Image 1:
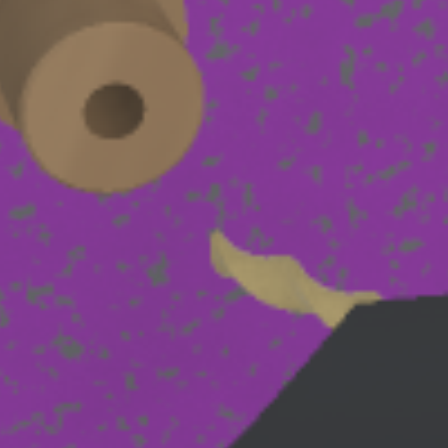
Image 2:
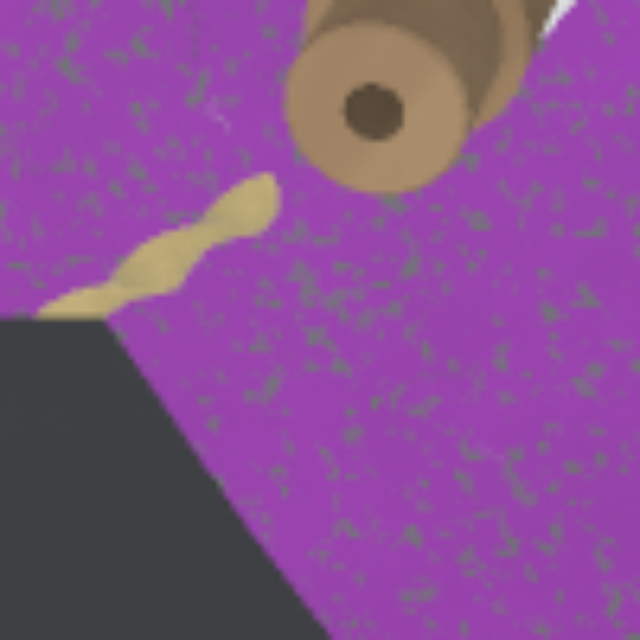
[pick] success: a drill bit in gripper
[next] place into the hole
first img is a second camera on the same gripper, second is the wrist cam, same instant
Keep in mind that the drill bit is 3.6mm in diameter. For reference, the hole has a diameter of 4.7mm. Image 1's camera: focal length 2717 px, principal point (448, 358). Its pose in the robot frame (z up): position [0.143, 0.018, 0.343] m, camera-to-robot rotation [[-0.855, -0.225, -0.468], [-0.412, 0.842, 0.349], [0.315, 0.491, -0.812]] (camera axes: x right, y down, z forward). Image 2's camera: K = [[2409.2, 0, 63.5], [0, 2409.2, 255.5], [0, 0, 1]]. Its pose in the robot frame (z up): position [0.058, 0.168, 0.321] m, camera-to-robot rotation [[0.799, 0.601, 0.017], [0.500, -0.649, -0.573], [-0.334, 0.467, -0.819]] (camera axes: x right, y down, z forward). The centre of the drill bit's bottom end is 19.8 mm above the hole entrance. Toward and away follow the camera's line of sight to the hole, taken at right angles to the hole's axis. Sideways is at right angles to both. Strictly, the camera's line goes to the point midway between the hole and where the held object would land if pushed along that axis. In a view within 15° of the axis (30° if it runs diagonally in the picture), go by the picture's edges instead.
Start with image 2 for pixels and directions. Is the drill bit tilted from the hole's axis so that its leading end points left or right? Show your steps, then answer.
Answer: Leading end at (269, 195)
10 mm back along its center line: (172, 258)
If it were straight, that would be at (228, 265)
The difference has a component of 52.7 px left
At about 15.56 px/mm, that's 52.7 / 15.56 = 3.4 mm
Its back end leans asin(3.4 / 10) = 20° that way, so its leading end points right
=> Right

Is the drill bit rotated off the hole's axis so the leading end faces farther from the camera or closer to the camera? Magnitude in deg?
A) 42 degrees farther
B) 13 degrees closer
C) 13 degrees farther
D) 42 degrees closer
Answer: B

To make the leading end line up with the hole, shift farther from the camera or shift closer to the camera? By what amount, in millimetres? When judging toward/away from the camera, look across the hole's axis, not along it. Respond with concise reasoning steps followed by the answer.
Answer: Image 2: leading end at (269, 195), hole at (373, 112)
Image 1: leading end at (220, 253), hole at (114, 111)
Let g be the gap along the axis, d the offset away from image 2's camera, and s the offset to the right in image 2
s ≈ -3.5 mm
In image 2 it looks 8.2 mm out along the axis: 0.47 g + 0.88 d + 0.02 s = 8.2
In image 1 it looks 12.0 mm out along the axis: 0.47 g - 0.7 d - 0.54 s = 12.0
Solving: g = 19.8 mm, d = -1.2 mm
=> Farther, 1.2 mm
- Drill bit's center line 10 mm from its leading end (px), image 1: (309, 293)
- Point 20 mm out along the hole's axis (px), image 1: (176, 233)
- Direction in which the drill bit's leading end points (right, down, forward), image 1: [-0.66, -0.29, 0.70]
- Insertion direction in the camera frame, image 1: [-0.32, -0.49, 0.81]
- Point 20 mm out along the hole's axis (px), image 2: (306, 236)
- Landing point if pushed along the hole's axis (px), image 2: (340, 76)
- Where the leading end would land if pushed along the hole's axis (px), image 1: (154, 132)
